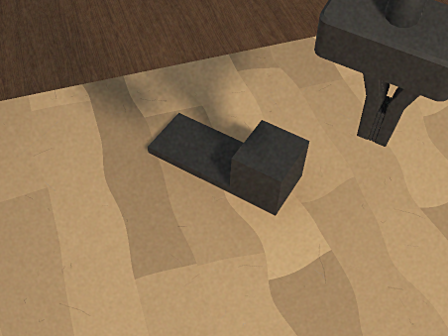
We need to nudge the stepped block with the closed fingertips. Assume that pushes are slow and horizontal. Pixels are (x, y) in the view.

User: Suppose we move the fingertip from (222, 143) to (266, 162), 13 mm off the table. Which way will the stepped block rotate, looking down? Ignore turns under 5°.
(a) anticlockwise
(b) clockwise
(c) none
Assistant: b

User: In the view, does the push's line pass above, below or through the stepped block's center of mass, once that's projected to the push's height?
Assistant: Above it

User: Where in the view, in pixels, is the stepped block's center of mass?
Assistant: (251, 163)
